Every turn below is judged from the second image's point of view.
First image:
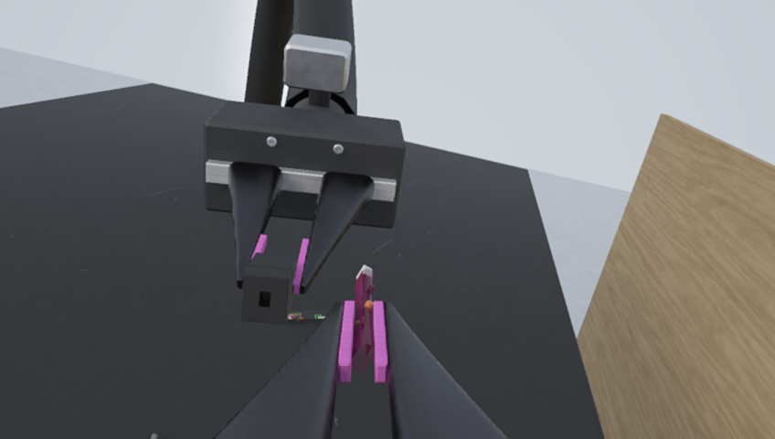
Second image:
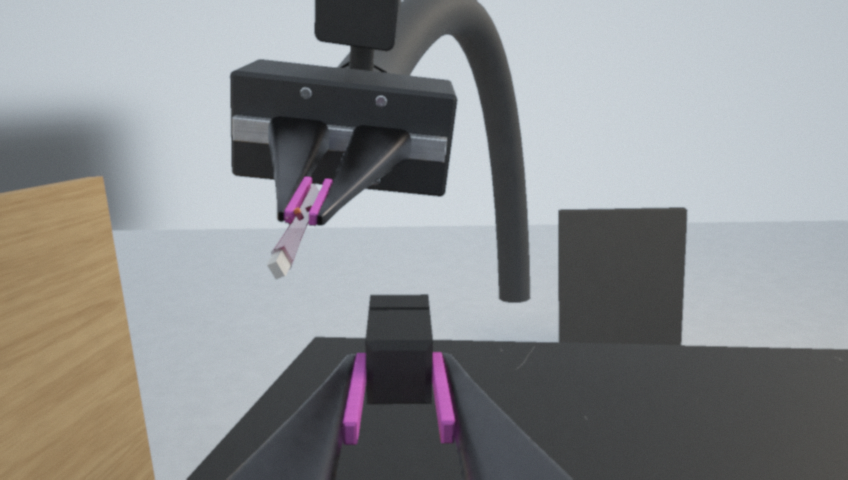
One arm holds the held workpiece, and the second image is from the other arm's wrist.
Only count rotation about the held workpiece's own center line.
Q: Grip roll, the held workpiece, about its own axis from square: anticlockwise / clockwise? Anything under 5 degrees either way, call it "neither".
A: Anticlockwise
